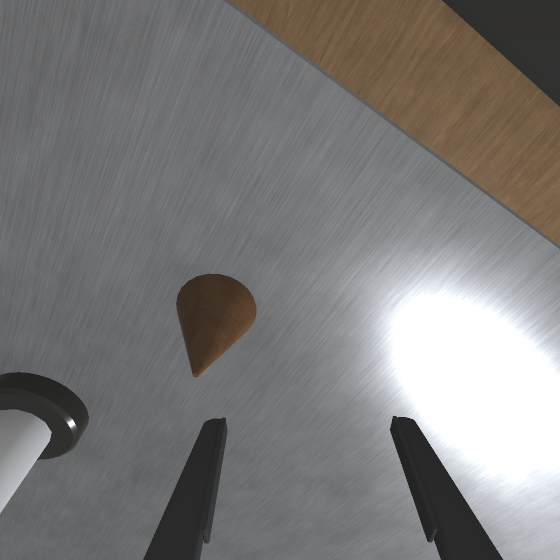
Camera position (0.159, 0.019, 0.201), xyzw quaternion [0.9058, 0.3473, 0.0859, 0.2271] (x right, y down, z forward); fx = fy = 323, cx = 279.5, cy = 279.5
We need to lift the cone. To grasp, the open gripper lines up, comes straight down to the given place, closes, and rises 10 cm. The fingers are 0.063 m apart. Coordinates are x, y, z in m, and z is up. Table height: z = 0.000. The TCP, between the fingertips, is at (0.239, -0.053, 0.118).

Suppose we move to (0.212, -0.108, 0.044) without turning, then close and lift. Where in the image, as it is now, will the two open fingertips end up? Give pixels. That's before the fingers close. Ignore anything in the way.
(155, 346) and (256, 345)

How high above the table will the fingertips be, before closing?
0.044 m

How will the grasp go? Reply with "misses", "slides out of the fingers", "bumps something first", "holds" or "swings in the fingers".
holds

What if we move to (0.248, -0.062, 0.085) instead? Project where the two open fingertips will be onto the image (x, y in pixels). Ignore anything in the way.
(239, 384) and (368, 383)

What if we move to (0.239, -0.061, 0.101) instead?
(221, 399) and (365, 398)

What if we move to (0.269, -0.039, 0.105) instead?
(306, 413) and (452, 412)

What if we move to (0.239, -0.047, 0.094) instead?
(242, 371) and (384, 370)
